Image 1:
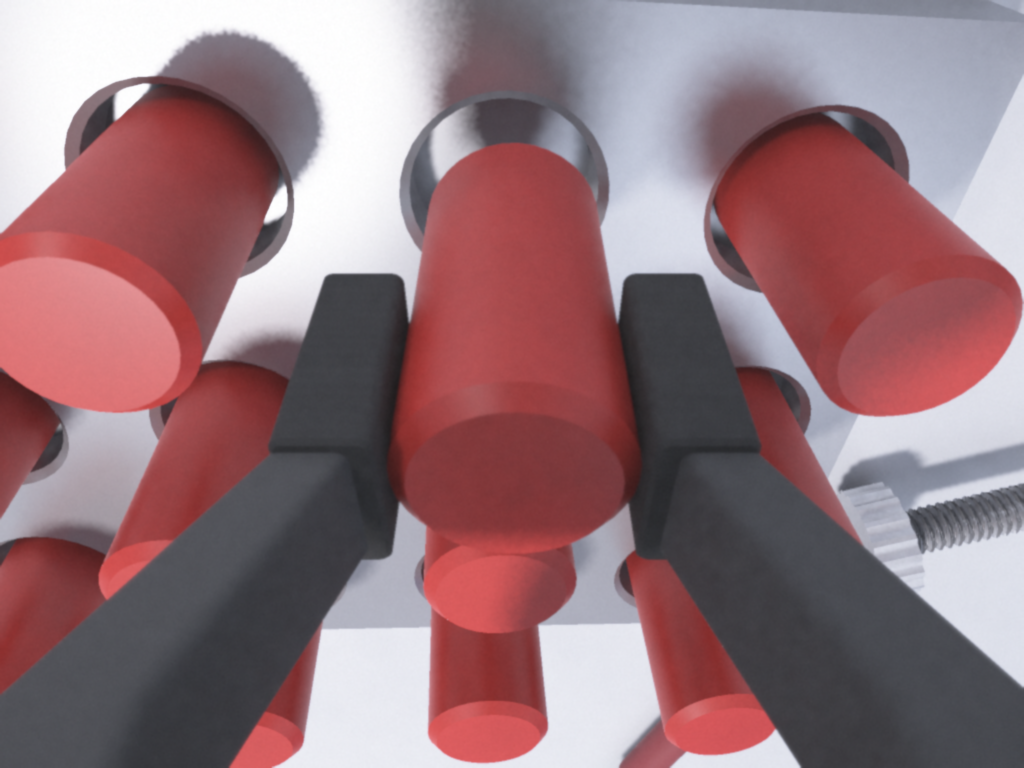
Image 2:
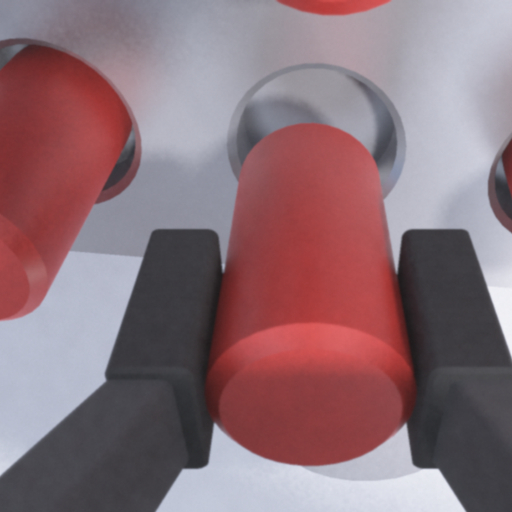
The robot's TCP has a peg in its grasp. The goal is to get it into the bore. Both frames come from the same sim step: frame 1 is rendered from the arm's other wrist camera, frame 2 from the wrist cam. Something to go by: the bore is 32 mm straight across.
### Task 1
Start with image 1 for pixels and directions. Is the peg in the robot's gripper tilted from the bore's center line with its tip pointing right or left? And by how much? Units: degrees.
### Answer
right, 4°
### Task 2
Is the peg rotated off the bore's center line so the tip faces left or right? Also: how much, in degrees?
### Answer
right, 4°
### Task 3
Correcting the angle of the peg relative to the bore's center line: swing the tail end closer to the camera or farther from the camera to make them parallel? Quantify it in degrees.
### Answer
closer, 3°
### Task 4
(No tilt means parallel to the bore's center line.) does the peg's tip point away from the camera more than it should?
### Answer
no
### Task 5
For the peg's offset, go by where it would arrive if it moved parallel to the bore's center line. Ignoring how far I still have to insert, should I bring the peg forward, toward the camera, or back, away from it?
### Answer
I should bring it back.
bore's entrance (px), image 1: (505, 198)
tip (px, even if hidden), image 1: (513, 217)
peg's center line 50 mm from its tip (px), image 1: (514, 456)
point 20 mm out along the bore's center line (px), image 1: (512, 258)
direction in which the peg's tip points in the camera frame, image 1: [0.00, -0.68, 0.74]
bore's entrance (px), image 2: (315, 153)
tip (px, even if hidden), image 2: (309, 185)
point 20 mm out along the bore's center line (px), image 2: (310, 212)
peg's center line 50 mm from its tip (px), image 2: (310, 385)
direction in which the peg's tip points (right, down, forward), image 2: [0.00, -0.68, 0.74]
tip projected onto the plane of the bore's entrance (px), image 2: (312, 158)
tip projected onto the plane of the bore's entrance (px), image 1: (509, 191)
